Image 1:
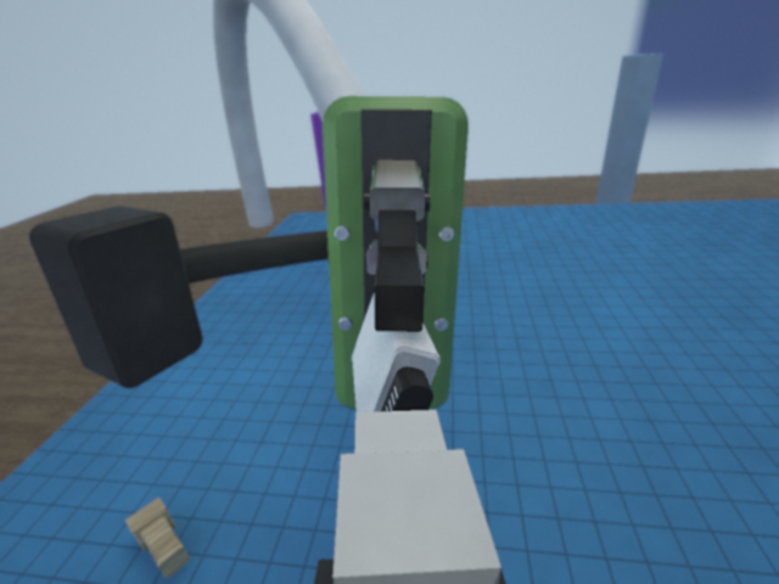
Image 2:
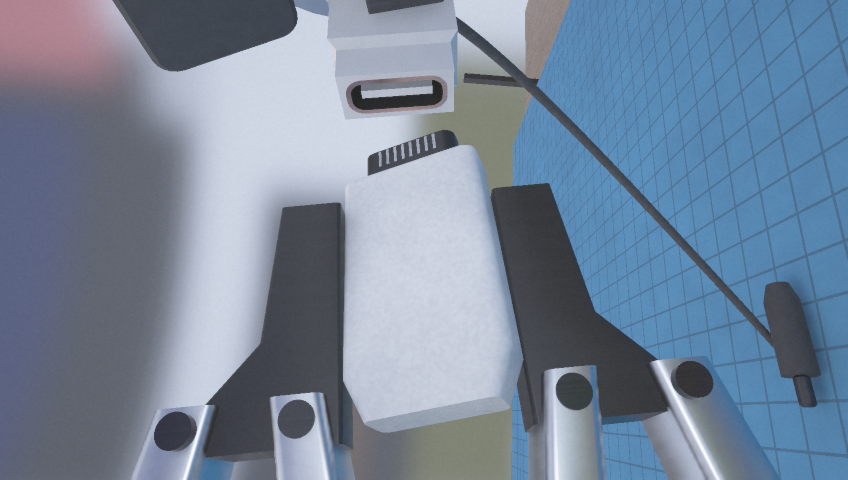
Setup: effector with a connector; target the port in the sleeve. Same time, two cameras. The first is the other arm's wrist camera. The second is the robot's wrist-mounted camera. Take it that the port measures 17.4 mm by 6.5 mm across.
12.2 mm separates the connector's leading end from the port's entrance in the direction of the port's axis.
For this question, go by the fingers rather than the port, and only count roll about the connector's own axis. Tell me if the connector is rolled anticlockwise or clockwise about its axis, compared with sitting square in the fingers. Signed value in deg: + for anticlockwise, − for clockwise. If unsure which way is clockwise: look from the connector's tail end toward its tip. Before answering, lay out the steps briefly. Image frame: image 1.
Across its tip, its midline runs from (388, 423) to (420, 430)
Square in the fingers, that would run from (387, 428) to (421, 425)
So it's rolled about 19° anticlockwise
Final answer: 19

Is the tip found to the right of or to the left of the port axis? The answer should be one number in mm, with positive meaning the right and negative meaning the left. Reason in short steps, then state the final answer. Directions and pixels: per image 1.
Tip at (404, 427), port at (395, 473)
Gap along the axis ≈ 12.2 mm
Pushed straight in, it lands at (412, 483)
Its miss has a component of 16.0 px to the right
Scale that way ≈ 6.88 px/mm
Offset = 16.0 / 6.88 = 2.3 mm
Final answer: 2.3

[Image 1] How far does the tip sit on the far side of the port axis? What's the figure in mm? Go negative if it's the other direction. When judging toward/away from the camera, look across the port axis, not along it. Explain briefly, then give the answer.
Image 1: tip at (404, 427), port at (395, 473)
Image 2: tip at (412, 151), port at (397, 95)
Let g be the gap along the axis, d the offset away from image 1's camera, and s the offset to the right in image 1
s ≈ 2.3 mm
In image 1 it looks 7.1 mm out along the axis: 0.72 g - 0.69 d + 0.02 s = 7.1
In image 2 it looks 2.3 mm across the axis (right is positive): 1.0 d - 0.06 s = 2.3
Solving: g = 12.1 mm, d = 2.4 mm
Final answer: 2.4

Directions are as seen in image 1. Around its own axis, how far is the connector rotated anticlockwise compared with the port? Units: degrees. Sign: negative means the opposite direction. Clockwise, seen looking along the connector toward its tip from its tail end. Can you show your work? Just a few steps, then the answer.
Across its tip, its midline runs from (388, 423) to (420, 430)
Matched to the port, that would run from (387, 428) to (421, 425)
So it's rolled about 19° anticlockwise
Final answer: 19

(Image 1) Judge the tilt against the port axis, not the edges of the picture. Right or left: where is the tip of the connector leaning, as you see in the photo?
right
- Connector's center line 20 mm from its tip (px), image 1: (389, 367)
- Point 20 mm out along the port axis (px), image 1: (387, 390)
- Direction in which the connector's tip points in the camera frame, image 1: [0.12, 0.36, -0.93]
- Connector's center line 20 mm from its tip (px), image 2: (420, 242)
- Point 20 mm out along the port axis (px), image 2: (401, 178)
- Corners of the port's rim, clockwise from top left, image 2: (348, 85), (442, 78), (442, 104), (354, 110)
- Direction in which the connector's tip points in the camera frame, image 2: [-0.09, -0.81, 0.58]
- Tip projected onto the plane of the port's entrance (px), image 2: (409, 104)

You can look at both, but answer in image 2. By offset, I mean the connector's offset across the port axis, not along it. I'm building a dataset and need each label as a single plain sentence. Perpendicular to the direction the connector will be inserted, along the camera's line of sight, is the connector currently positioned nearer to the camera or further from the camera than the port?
It is positioned further from the camera.

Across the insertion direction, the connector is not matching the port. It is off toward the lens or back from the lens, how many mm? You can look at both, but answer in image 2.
Back from the lens, 2.5 mm.

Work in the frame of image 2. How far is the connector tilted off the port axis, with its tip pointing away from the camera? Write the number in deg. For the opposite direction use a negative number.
4

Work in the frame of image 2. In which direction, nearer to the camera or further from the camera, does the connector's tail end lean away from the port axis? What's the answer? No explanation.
Nearer
